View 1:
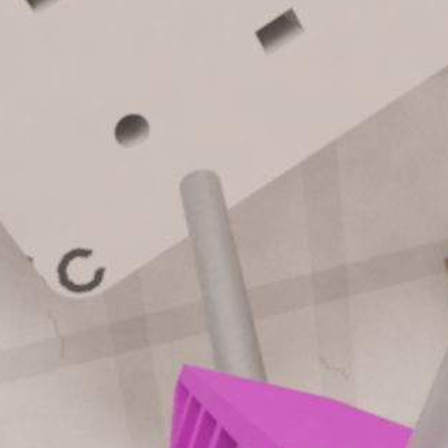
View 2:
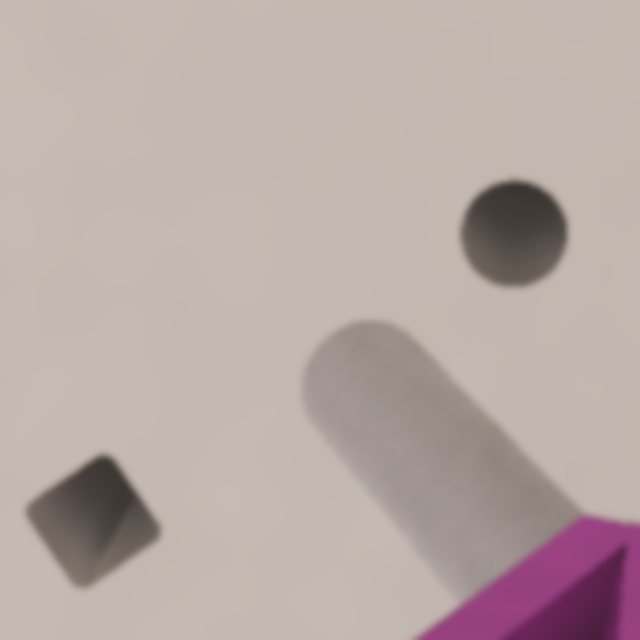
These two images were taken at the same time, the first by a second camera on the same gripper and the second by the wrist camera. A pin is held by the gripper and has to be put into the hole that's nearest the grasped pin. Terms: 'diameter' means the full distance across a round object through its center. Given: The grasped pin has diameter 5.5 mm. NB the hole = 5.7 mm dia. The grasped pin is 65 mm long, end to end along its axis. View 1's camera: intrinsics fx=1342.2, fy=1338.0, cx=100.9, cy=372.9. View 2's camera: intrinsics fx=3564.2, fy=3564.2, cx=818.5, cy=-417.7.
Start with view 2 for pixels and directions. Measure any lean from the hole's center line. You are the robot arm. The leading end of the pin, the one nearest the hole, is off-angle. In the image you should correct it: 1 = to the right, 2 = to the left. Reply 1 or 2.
1
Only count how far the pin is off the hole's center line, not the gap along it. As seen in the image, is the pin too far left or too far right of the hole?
Too far left
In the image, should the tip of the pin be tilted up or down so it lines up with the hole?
down
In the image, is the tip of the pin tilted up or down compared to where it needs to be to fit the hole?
up
